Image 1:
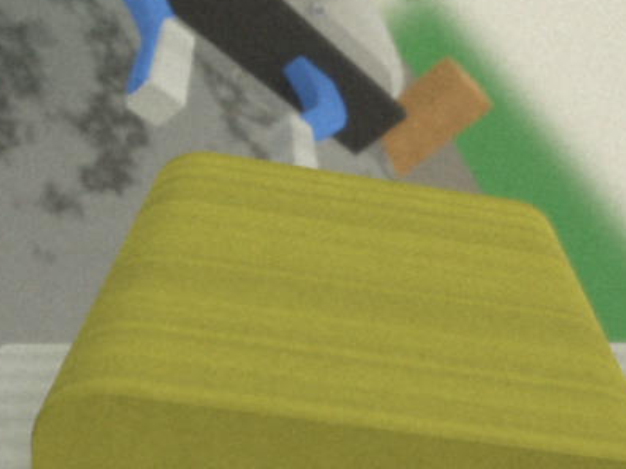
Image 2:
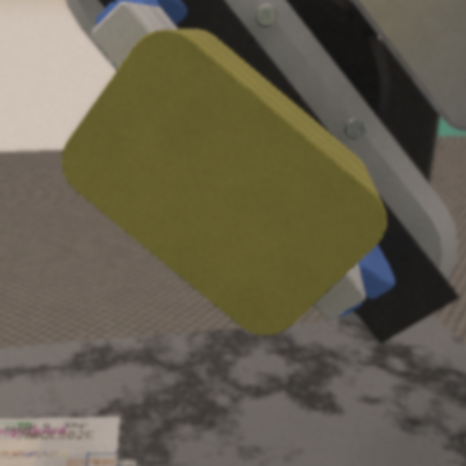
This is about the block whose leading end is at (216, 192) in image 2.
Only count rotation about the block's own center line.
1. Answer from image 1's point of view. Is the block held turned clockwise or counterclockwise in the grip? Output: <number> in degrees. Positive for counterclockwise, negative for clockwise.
-11
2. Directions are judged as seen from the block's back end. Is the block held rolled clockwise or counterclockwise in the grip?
Clockwise
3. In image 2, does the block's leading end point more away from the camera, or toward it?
Toward
